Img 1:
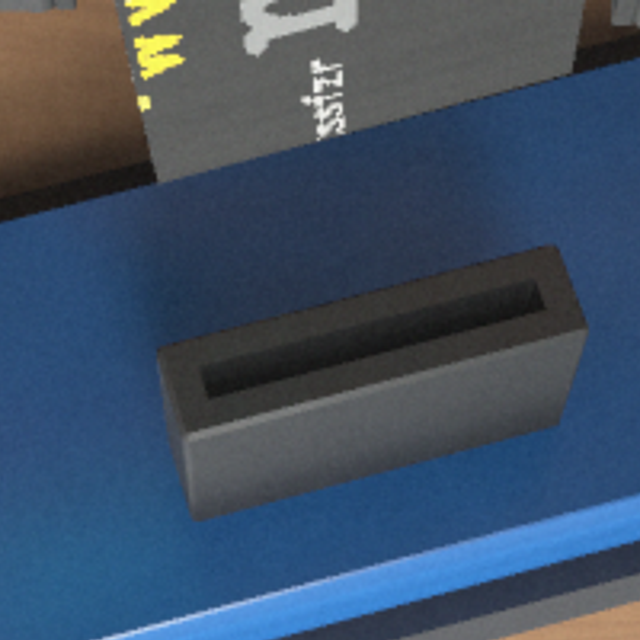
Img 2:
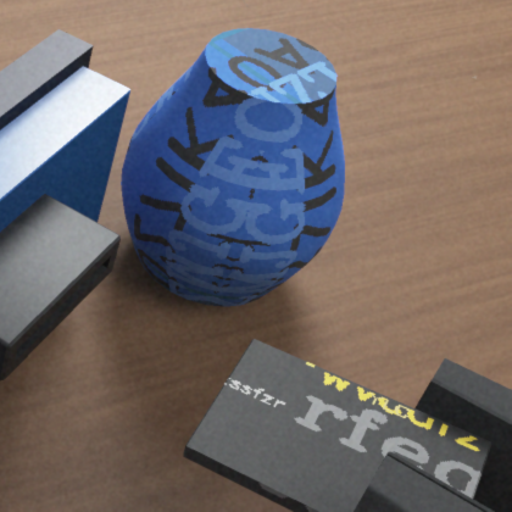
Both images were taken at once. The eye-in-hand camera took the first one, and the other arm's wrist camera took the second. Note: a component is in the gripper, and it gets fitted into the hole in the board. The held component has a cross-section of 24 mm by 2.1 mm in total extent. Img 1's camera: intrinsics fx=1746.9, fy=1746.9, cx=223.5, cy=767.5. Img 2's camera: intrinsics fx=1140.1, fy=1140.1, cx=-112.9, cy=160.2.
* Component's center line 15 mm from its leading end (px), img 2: (329, 445)
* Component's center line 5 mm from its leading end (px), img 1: (358, 63)
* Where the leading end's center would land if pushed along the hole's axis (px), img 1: (345, 332)
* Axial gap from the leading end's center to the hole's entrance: 24 mm

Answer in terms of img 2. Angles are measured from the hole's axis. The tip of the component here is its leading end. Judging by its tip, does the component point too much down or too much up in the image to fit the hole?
down

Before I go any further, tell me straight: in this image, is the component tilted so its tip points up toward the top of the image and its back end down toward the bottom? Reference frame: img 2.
No

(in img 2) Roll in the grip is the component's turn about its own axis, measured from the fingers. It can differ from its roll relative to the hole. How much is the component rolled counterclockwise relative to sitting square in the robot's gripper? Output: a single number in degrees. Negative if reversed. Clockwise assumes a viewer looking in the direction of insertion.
+17

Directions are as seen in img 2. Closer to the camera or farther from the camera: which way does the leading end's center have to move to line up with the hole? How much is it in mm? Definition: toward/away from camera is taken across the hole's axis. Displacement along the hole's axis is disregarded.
2 mm closer

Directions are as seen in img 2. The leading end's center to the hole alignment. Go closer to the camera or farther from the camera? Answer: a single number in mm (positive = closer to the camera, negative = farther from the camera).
+2
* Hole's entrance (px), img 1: (372, 338)
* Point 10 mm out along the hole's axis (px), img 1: (380, 258)
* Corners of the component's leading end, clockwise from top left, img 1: (150, 153), (560, 42), (570, 75), (159, 185)

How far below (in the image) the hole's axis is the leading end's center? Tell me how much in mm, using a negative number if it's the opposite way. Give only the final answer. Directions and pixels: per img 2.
-1

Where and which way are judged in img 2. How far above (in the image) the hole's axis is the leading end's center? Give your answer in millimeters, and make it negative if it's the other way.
+1
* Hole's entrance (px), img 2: (64, 306)
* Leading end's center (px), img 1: (359, 114)
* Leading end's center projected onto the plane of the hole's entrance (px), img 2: (70, 304)
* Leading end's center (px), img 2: (219, 394)

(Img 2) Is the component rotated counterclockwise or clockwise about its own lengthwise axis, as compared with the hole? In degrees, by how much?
2° clockwise

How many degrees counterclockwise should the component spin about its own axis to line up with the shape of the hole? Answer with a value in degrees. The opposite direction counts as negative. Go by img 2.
+2
